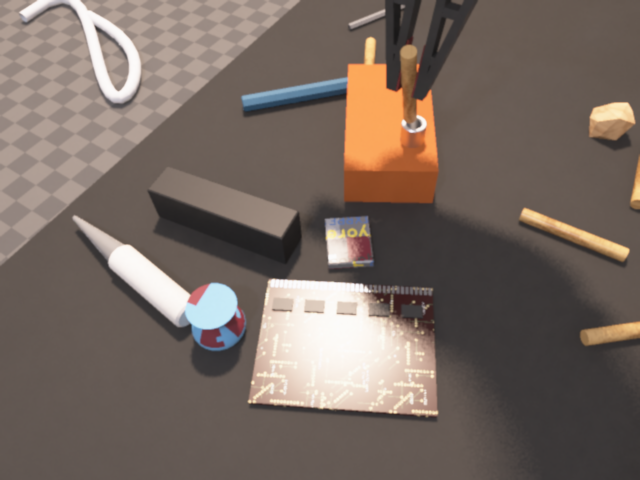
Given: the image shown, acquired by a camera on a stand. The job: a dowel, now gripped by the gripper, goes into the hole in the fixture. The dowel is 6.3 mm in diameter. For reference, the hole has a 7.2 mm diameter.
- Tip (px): [410, 117]
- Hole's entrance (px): [414, 123]
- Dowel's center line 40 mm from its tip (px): [408, 64]
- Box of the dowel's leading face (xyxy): [403, 111, 416, 123]
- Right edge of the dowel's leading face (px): [416, 117]
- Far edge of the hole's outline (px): [414, 118]
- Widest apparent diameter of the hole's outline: 15 px
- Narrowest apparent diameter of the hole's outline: 10 px
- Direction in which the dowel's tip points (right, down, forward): [0.17, 0.31, 0.93]
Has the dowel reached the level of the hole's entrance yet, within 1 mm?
No
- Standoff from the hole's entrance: 4.4 mm
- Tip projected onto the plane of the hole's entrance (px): [409, 124]
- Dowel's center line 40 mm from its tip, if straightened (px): [419, 42]
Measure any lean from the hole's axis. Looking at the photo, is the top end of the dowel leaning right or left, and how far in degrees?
Left, 4°
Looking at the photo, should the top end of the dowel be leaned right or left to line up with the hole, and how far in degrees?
Right, 4°
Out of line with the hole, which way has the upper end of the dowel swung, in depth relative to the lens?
Toward the lens
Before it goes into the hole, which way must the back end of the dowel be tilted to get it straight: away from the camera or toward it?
The back end must be tilted 18° away from the camera.
